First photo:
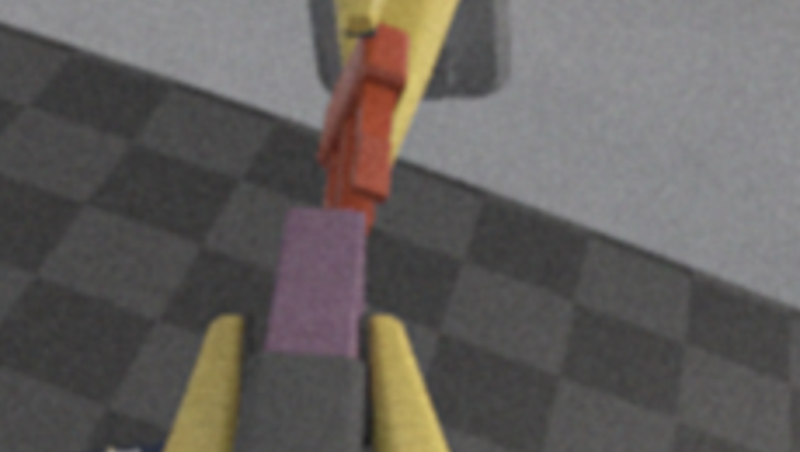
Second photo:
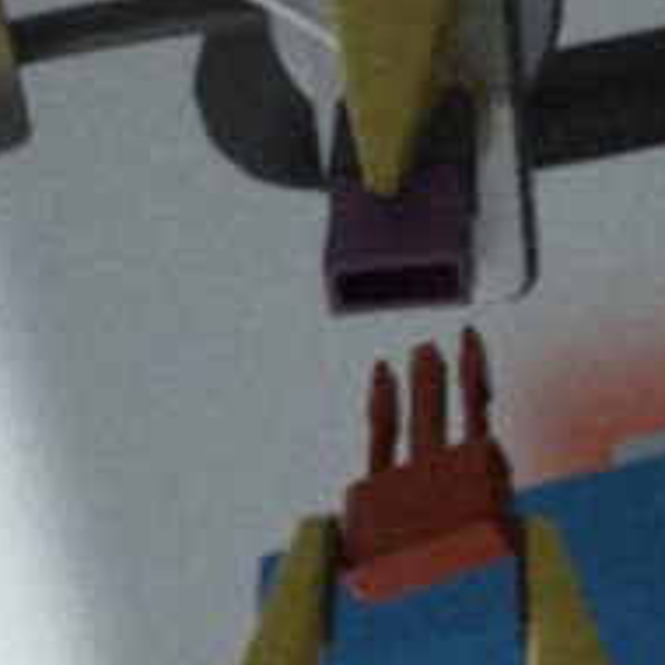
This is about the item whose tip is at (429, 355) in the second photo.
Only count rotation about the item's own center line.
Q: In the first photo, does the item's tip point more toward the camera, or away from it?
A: toward
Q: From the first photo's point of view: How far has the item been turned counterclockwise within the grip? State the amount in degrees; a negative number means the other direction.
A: -26.6
